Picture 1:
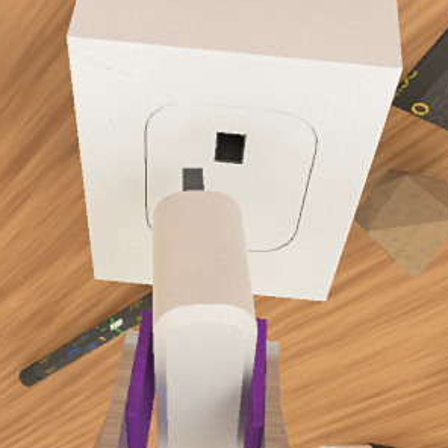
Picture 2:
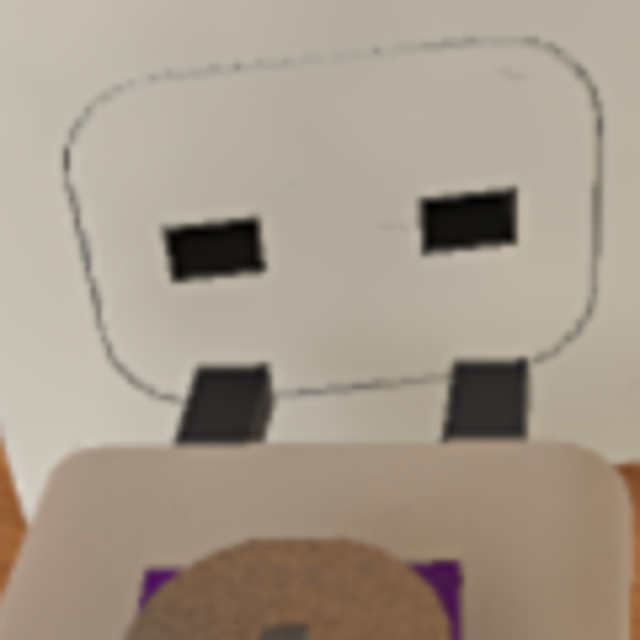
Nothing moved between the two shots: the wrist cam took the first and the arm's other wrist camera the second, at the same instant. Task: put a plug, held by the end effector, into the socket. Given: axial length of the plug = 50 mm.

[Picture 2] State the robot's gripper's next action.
Tilt the plug's tail end 11 degrees right and 7 degrees farther from the camera, pivoting on its tip. Move the plug 0.5 mm left and 6.6 mm closer to the camera. Then push it straight in.

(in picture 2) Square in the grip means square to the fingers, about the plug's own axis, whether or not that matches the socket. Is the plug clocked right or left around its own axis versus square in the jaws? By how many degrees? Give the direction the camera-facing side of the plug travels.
left, 1 degree
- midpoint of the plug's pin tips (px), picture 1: (191, 222)
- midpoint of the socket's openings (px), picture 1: (225, 185)
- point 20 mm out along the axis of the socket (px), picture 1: (219, 256)
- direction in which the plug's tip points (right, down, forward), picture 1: [-0.05, -0.74, 0.67]
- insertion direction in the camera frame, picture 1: [0.08, -0.85, 0.52]
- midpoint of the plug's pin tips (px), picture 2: (363, 377)
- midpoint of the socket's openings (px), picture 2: (341, 236)
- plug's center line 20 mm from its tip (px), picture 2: (332, 528)
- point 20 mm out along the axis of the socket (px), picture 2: (358, 392)
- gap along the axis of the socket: 11.0 mm
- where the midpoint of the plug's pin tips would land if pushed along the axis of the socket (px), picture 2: (354, 294)
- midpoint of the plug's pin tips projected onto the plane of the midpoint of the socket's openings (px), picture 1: (195, 184)
